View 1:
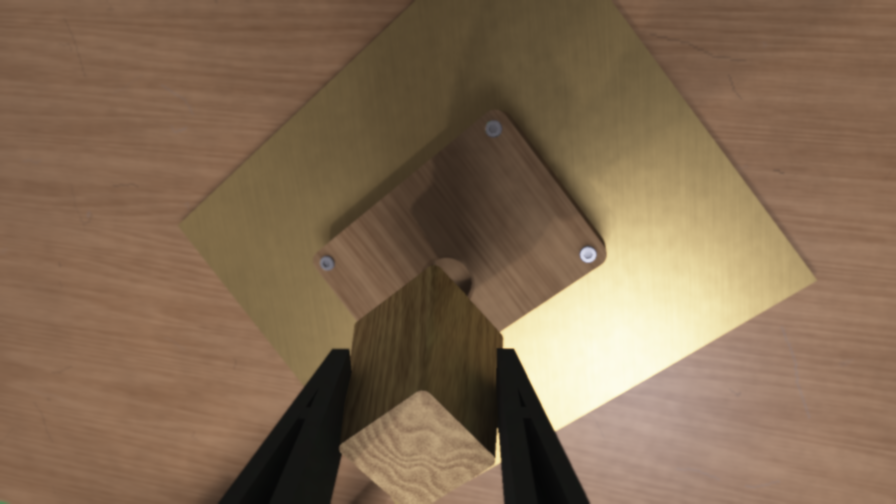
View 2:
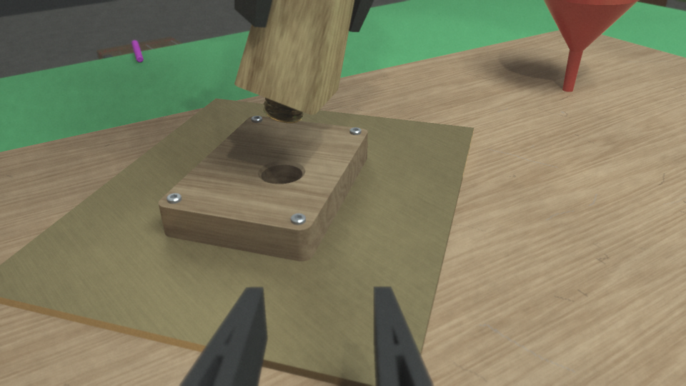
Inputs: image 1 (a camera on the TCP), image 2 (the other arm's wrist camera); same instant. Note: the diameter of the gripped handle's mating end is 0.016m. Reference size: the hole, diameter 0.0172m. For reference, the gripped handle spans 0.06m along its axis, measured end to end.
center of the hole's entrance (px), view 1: (446, 282)
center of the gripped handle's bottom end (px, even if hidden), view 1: (430, 313)
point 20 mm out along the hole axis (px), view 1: (432, 299)
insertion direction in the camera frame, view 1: [0.23, -0.22, 0.95]
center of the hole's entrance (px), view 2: (281, 172)
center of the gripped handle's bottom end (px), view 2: (282, 113)
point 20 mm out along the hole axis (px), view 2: (278, 128)
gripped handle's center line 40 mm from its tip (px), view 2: (305, 13)
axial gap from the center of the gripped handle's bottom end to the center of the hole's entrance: 26.6 mm
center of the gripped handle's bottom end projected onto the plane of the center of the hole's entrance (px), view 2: (286, 173)
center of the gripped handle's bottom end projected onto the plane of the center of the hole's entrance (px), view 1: (450, 288)
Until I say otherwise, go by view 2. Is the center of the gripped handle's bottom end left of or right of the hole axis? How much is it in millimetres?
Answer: right, 2.0 mm
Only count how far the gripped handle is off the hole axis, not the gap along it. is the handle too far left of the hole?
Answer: no
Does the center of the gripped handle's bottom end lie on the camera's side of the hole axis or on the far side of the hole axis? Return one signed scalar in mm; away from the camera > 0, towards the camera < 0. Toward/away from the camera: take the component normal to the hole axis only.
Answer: -1.3
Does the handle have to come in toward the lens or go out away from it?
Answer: out
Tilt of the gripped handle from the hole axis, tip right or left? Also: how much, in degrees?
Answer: left, 15.2°
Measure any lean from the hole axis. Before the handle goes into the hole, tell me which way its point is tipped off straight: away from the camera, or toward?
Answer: Away
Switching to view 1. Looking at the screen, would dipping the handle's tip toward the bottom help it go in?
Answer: Yes
